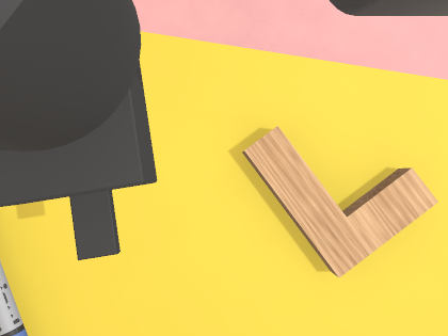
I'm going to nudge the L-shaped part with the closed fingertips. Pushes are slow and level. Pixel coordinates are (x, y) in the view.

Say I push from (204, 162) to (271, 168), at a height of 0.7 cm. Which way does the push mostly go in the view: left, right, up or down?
right

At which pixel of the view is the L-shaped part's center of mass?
(333, 202)

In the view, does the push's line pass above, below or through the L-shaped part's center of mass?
Above it

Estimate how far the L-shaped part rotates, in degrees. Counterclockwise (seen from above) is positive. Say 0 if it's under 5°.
-14
